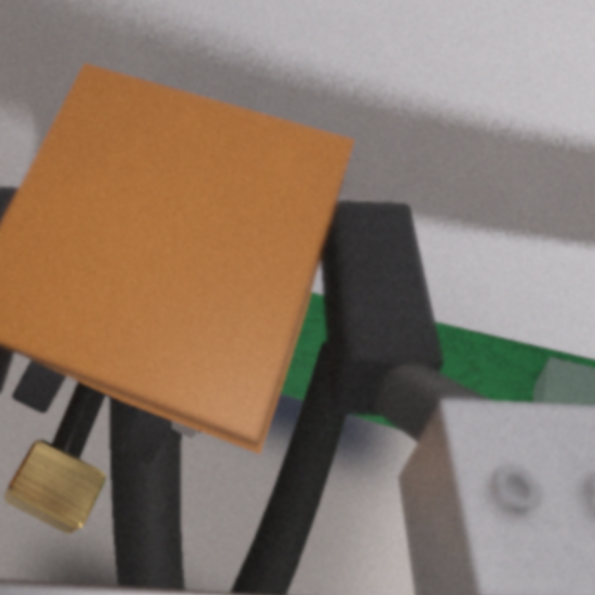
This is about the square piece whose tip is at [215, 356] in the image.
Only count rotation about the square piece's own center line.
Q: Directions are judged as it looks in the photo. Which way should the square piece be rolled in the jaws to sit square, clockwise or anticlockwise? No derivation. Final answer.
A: anticlockwise
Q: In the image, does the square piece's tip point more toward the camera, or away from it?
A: away
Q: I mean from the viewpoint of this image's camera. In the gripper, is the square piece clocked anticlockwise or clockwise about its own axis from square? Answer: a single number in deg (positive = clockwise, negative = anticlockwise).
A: +17
